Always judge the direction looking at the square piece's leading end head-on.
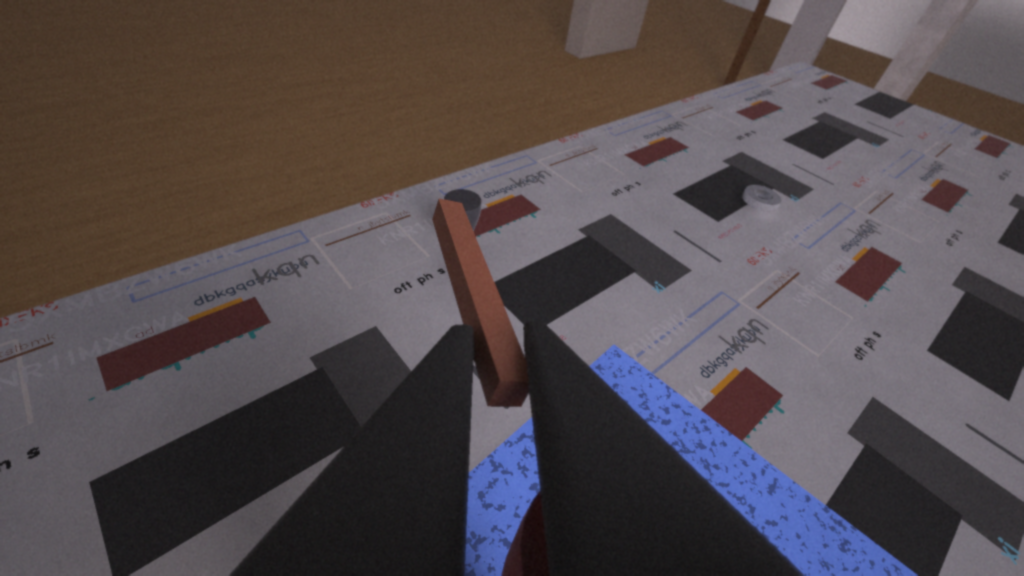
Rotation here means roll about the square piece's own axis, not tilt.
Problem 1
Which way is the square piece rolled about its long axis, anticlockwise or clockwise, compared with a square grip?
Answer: Anticlockwise
